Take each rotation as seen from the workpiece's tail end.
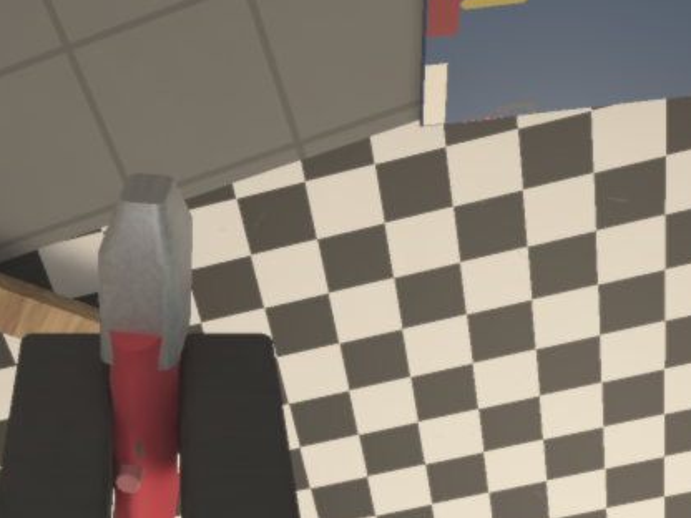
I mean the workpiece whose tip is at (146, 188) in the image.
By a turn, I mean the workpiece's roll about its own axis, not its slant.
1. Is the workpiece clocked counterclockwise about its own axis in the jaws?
yes

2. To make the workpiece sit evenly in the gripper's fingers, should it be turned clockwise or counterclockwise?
clockwise

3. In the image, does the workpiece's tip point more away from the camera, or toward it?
toward
